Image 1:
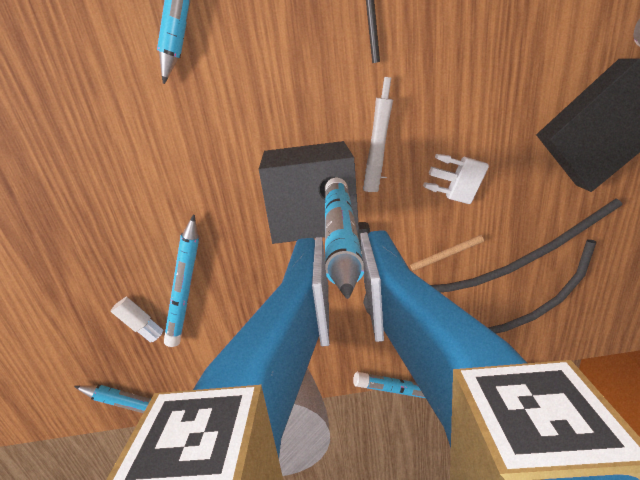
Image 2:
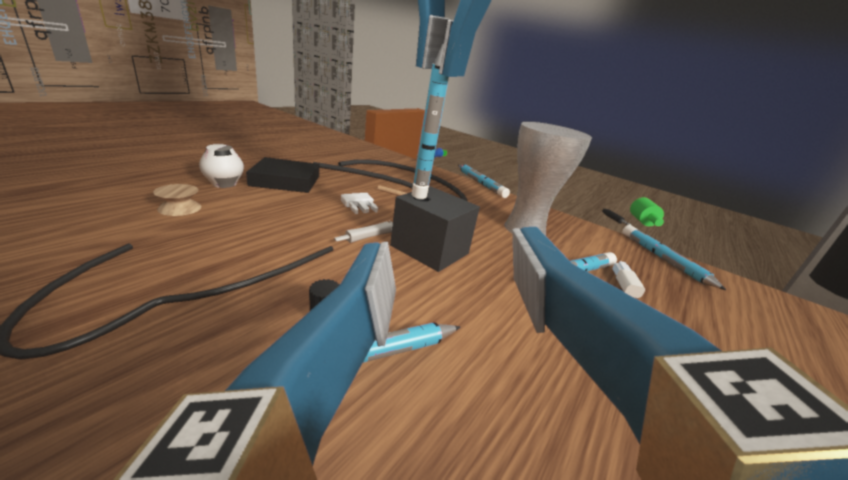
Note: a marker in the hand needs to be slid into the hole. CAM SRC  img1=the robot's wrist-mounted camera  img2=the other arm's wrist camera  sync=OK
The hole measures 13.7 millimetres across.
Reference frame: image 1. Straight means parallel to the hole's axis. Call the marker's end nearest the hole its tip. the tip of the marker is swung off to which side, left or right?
right
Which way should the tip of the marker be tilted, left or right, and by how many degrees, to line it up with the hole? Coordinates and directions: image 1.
Left, 4 degrees
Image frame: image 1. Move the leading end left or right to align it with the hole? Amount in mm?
Left, 2.8 mm
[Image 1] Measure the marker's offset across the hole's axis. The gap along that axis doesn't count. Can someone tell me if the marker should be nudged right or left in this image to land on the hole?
It should be nudged left.
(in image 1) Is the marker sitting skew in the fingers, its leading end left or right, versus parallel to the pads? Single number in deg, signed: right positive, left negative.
0
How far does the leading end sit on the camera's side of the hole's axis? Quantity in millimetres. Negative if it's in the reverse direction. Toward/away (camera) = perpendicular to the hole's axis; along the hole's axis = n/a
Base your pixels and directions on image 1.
0.1
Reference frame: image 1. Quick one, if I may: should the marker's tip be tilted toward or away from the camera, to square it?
Toward
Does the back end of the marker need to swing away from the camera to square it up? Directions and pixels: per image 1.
Yes
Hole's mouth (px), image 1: [331, 189]
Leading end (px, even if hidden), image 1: [336, 188]
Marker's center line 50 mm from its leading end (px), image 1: [339, 216]
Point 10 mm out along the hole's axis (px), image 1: [333, 194]
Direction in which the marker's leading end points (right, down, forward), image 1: [0.01, -0.39, 0.92]
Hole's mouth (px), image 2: [421, 198]
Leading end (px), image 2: [419, 195]
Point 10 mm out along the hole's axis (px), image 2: [423, 186]
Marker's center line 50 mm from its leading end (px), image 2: [429, 137]
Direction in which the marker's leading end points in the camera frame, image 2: [-0.17, 0.82, 0.55]
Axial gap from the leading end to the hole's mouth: 1.1 mm
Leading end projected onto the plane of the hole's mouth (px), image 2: [418, 197]
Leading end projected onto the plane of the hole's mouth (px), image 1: [336, 187]
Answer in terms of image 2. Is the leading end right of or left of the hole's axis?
Left
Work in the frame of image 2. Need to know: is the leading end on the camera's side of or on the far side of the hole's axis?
Far side
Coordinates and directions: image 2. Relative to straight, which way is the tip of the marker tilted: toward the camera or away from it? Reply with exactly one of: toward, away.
away
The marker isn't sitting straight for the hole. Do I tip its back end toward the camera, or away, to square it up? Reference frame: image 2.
Away
